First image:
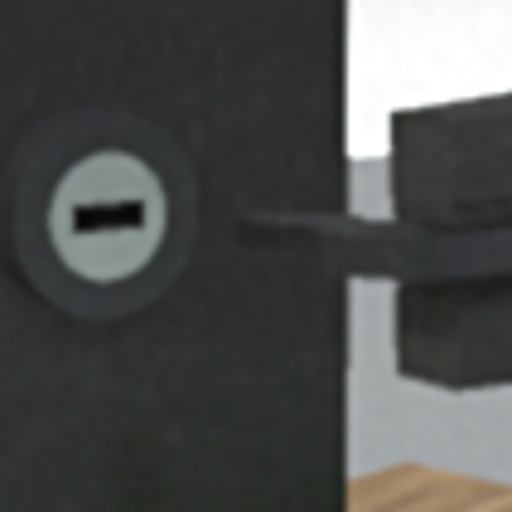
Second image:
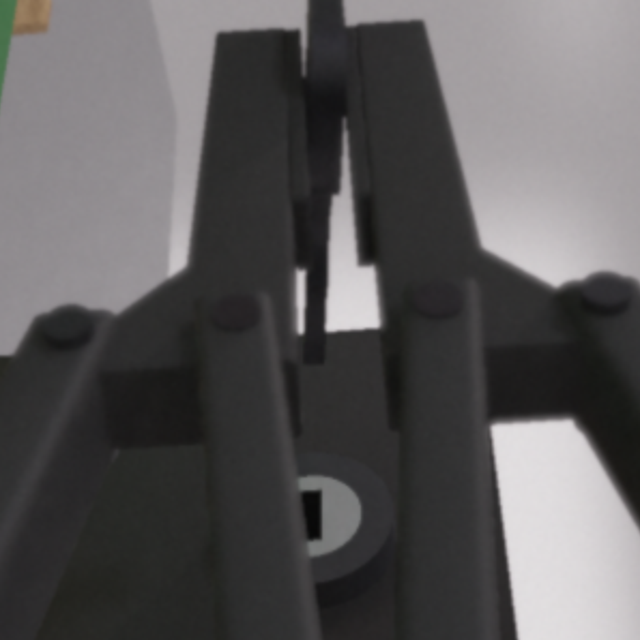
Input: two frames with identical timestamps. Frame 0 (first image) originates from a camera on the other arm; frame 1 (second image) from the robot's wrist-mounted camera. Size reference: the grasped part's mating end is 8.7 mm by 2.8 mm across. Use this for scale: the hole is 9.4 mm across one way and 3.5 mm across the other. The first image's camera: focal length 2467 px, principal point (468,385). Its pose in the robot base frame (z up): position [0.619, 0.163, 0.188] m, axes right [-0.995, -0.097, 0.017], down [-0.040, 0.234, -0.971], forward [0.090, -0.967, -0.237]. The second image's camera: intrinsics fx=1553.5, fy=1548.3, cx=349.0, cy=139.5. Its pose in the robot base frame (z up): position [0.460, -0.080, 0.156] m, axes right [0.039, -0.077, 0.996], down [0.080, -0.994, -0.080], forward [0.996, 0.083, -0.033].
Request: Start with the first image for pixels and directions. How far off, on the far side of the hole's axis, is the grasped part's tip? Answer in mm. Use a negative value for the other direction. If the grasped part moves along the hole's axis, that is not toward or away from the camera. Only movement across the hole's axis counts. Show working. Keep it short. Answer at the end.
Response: The first image: tip at (261,227), hole at (108,216)
The second image: tip at (313,358), hole at (310,515)
Let g be the gap along the axis, d the offset away from the first image's camera, and s the offset downward in the first image
s ≈ -3.8 mm
In the first image it looks 15.6 mm out along the axis: 0.48 g + 0.88 d + 0.01 s = 15.6
In the second image it looks 19.7 mm out along the axis: 0.65 g - 0.68 d + 0.34 s = 19.7
Solving: g = 32.4 mm, d = 0.1 mm
=> 0.1

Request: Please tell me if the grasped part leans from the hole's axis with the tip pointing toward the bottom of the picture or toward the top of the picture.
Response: down

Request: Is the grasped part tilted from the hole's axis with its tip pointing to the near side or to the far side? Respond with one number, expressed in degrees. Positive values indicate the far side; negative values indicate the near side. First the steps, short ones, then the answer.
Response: If it were straight, the grasped part would be seen about 32° from end-on
It's seen about 26° from end-on
Its rear end leans 32 - 26 = 6° to the near side, so its tip points to the far side
=> 6
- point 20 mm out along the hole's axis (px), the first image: (193,244)
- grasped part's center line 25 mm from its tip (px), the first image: (373,236)
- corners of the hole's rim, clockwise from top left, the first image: (71,205), (144,198), (144,228), (72,235)
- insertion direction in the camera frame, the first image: [-0.58, -0.20, 0.79]
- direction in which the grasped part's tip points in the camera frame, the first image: [-0.51, -0.09, 0.86]
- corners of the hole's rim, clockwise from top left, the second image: (298,491), (322,489), (322,540), (298,542)
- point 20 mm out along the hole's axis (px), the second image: (296,419)
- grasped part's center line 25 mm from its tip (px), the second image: (319,200)
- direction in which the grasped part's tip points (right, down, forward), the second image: [-0.04, 0.85, 0.52]
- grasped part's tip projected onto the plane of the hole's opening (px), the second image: (335,520)
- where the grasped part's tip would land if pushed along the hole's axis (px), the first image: (118,184)

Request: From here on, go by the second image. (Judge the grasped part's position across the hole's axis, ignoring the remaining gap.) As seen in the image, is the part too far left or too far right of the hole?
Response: Too far right

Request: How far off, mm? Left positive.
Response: -3.5 mm
